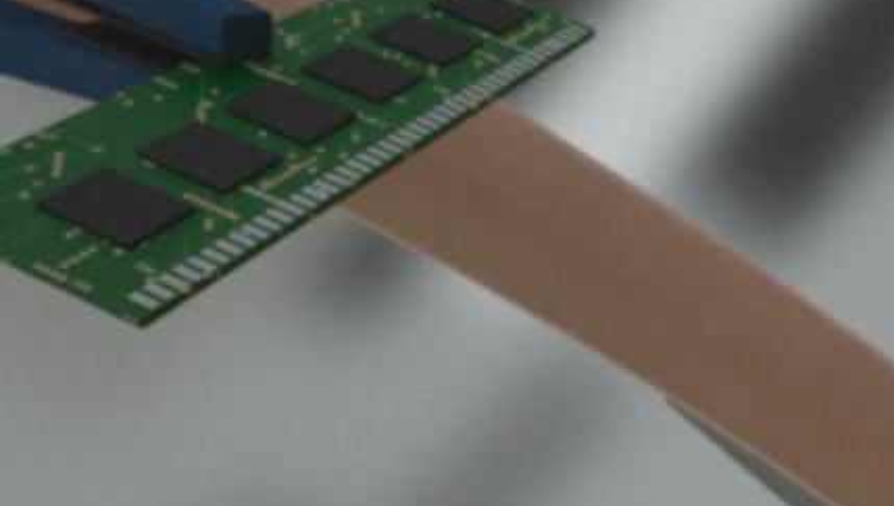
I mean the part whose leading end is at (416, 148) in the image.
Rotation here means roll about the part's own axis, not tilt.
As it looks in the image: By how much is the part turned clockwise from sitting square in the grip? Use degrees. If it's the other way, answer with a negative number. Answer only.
-15.6
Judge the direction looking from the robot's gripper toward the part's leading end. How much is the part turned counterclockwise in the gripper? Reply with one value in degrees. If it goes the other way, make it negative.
-15.6
